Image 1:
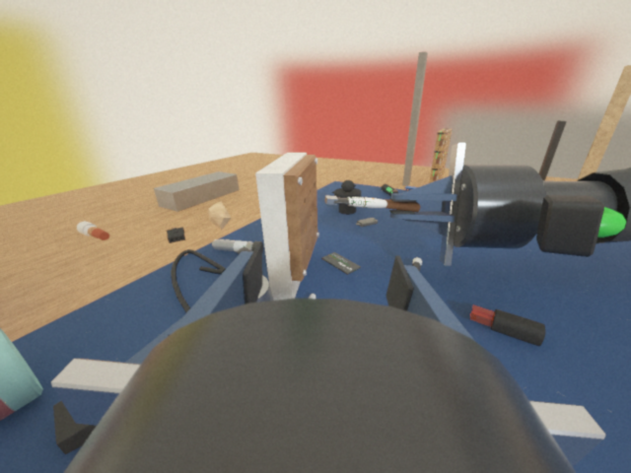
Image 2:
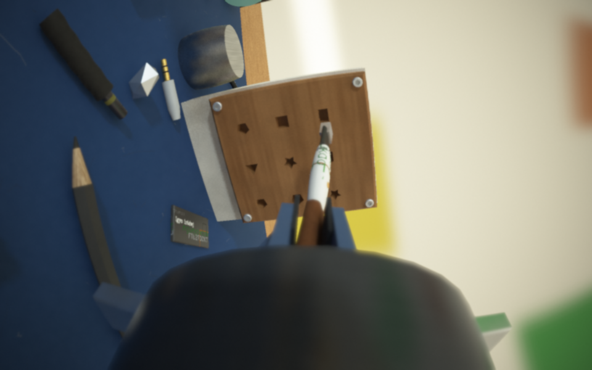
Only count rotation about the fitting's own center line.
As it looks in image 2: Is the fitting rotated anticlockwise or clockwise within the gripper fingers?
Anticlockwise
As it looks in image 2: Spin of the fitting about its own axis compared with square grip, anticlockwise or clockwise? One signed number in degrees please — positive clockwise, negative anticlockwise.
-16
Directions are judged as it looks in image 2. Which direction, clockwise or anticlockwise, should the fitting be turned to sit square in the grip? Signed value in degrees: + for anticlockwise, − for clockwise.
-16
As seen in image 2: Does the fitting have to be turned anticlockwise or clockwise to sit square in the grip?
Clockwise
